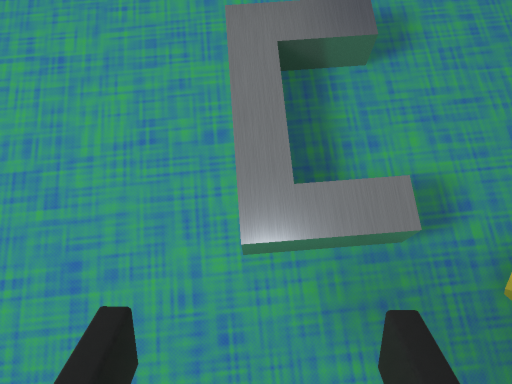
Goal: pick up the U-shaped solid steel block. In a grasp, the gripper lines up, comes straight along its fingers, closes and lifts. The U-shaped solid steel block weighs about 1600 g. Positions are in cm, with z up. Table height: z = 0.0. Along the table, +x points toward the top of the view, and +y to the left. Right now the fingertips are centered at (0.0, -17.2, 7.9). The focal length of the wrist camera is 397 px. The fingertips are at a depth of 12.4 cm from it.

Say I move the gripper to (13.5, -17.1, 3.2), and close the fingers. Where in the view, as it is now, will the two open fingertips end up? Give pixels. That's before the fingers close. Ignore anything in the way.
(185, 67) and (328, 68)

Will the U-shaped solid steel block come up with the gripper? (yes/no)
no

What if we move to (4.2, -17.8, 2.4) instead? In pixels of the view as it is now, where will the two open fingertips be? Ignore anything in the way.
(191, 240) and (351, 242)

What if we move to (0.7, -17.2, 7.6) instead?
(140, 312) and (376, 315)

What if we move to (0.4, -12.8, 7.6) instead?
(5, 322) and (241, 325)

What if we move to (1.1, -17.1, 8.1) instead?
(134, 299) and (375, 302)

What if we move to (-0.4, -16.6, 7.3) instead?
(121, 350) and (358, 353)
